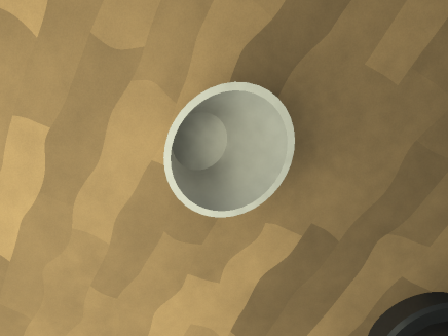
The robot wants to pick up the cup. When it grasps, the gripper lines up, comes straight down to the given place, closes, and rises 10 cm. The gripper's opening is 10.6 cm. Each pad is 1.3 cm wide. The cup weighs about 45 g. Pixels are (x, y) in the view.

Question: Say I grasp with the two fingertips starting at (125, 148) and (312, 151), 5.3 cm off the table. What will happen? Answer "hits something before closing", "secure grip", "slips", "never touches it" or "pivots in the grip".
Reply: secure grip
